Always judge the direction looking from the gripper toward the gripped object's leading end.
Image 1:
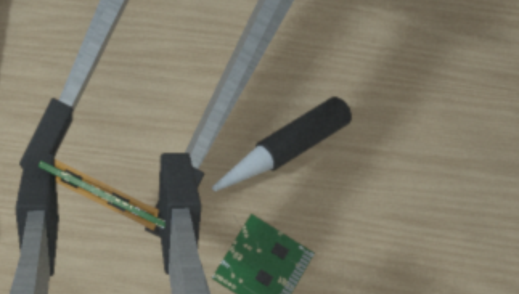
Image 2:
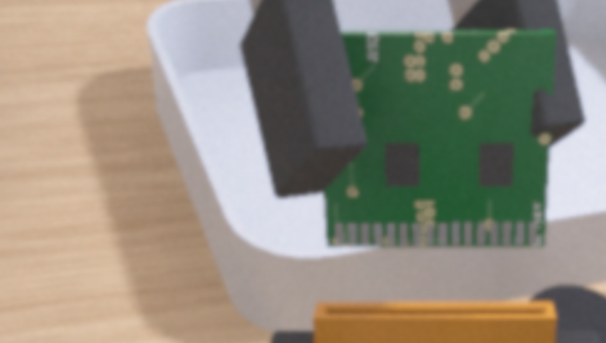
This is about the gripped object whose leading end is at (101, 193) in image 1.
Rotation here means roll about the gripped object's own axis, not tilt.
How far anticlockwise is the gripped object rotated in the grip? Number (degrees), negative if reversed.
-27
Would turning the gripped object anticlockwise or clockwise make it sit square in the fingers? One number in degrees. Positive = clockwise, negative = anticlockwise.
-27
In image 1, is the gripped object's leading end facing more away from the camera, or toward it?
away
